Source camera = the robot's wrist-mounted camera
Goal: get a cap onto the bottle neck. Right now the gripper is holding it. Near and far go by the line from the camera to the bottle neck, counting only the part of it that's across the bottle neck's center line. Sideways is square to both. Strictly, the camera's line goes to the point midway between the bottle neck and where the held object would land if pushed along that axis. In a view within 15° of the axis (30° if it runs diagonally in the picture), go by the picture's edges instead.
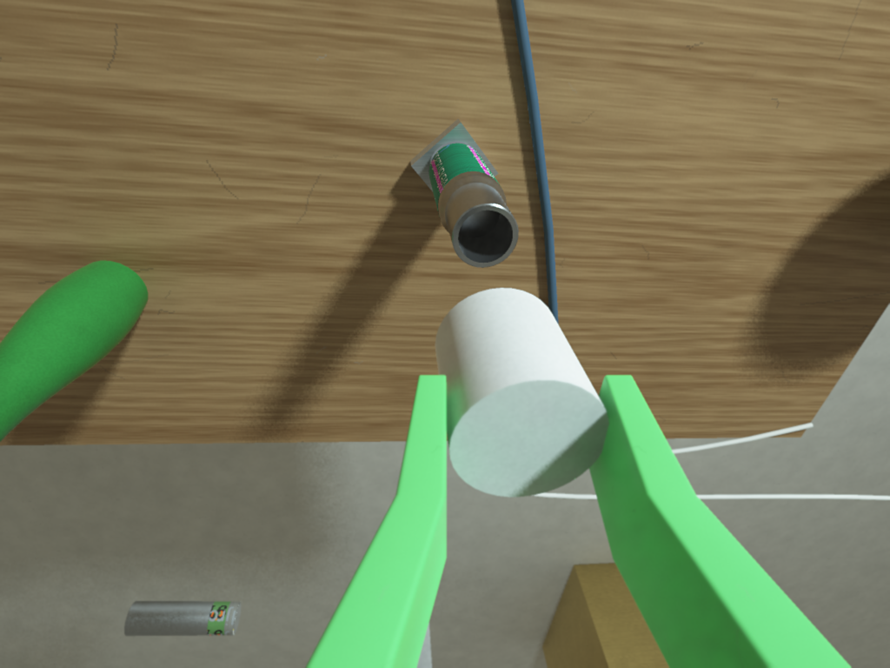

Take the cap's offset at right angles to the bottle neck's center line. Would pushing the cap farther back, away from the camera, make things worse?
Yes
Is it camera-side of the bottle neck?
No.
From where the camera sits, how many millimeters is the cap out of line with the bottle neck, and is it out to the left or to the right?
6 mm, to the left
